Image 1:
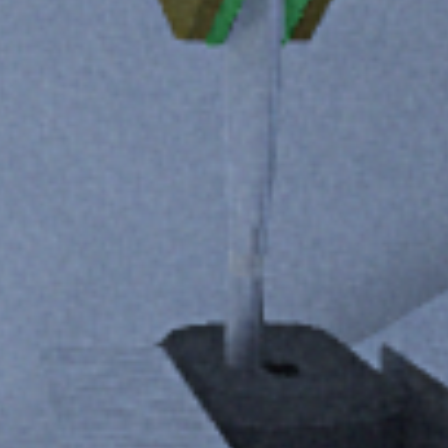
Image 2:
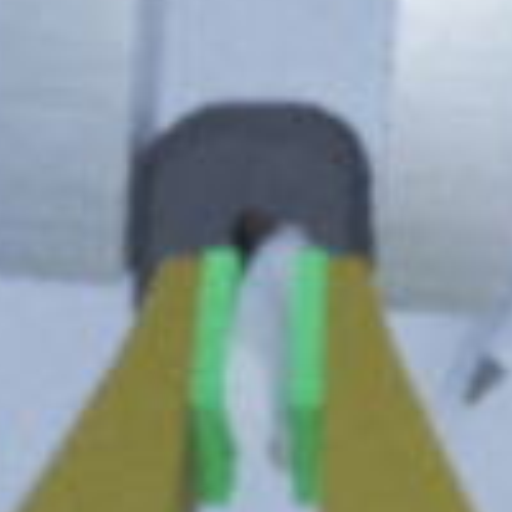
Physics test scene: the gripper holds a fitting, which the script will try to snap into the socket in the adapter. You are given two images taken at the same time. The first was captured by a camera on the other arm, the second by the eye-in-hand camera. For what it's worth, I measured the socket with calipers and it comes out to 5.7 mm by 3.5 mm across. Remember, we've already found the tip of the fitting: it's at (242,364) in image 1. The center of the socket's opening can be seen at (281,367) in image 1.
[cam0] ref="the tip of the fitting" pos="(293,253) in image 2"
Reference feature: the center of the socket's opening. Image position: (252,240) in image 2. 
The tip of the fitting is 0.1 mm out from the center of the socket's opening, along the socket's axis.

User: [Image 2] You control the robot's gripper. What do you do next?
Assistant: Roll the fitting 7.2° clockwise, as seen from its rear end. Shift the fitting 3.7 mm to the left and 1.1 mm toward the top of the picture. Then guide it straight in.

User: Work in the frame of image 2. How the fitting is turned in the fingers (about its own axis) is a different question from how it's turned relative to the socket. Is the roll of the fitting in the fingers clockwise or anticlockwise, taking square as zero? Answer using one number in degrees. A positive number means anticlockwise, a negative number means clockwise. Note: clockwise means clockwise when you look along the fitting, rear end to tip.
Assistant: 6.8
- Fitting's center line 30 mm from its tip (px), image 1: (252,50)
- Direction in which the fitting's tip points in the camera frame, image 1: [0.00, 1.00, 0.08]
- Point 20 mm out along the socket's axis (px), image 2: (233,281)
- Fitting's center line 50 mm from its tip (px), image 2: (251,390)
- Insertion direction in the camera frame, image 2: [0.00, -0.16, 0.99]
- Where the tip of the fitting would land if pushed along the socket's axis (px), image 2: (293,253)
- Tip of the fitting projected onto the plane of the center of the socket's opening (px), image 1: (241,366)
